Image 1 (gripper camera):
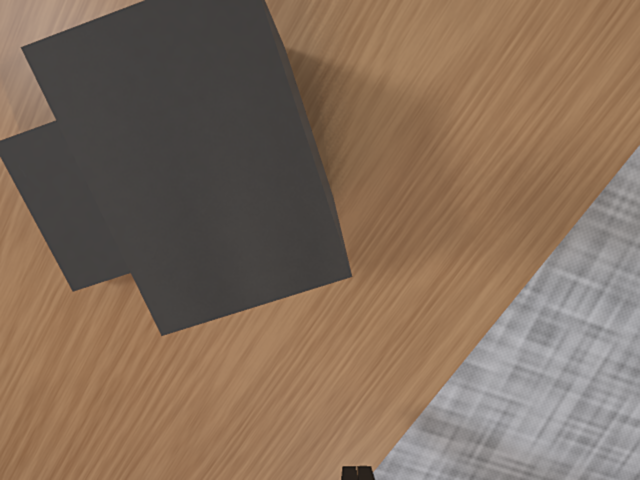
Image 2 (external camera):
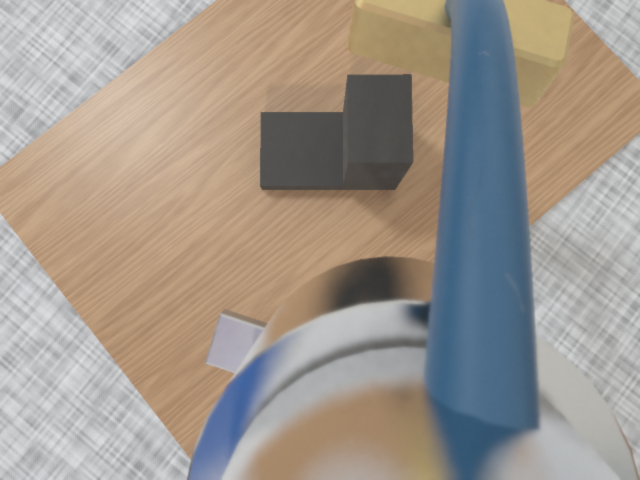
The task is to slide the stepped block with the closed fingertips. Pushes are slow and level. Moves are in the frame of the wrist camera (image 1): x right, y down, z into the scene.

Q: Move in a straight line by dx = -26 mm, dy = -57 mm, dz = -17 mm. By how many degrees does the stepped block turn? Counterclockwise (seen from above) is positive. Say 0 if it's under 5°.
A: 0

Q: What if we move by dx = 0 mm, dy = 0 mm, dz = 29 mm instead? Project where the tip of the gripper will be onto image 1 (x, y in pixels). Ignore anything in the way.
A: (348, 420)

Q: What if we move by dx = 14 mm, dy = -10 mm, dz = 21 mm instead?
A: (396, 399)

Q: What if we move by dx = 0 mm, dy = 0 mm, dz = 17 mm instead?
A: (351, 438)

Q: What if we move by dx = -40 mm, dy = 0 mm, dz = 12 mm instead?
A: (206, 448)
